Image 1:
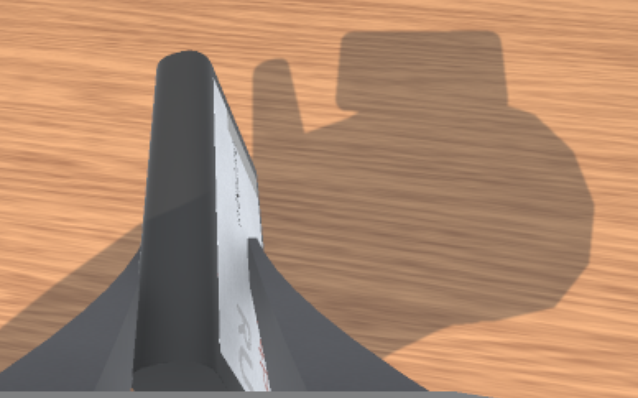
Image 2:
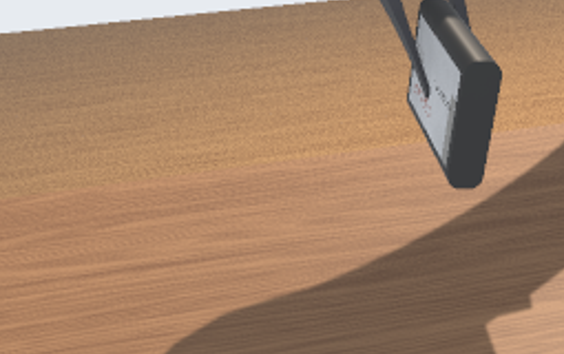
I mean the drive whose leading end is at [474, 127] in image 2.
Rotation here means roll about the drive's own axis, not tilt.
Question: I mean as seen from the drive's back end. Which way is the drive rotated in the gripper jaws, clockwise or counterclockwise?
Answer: counterclockwise
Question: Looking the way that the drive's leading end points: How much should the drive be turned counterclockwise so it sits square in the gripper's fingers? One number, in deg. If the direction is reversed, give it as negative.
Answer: -19
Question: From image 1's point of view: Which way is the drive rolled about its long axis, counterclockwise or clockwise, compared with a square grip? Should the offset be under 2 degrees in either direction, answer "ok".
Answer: counterclockwise
